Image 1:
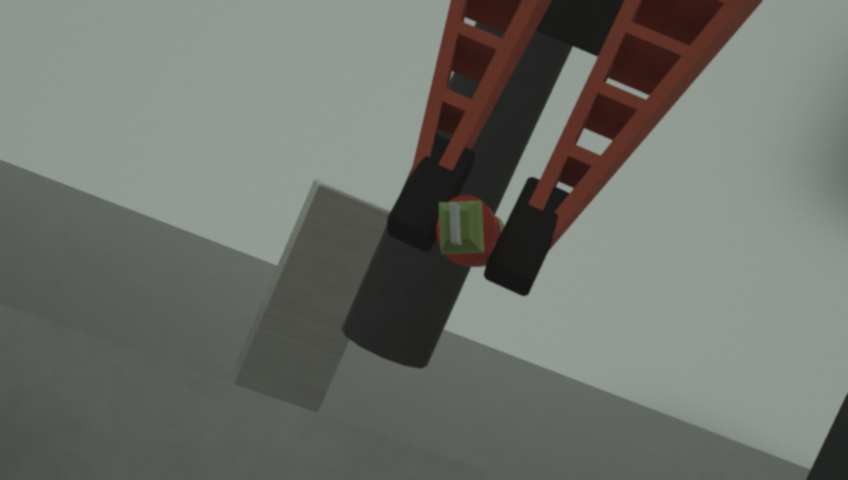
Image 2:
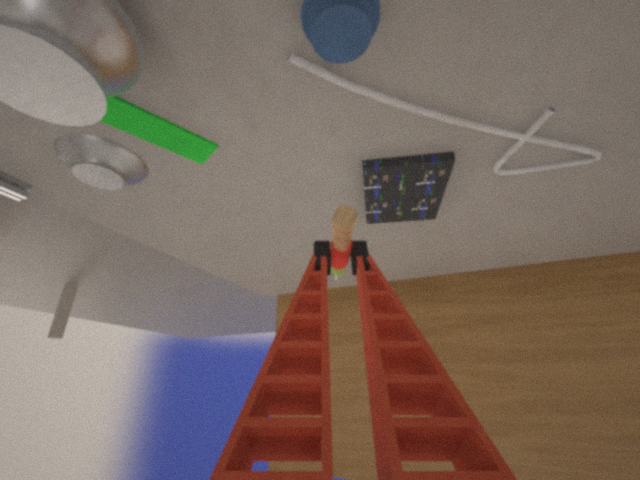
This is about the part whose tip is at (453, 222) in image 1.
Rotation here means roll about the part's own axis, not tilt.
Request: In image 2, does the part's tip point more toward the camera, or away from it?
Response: Away
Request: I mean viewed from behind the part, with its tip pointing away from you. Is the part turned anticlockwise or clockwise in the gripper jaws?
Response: Clockwise
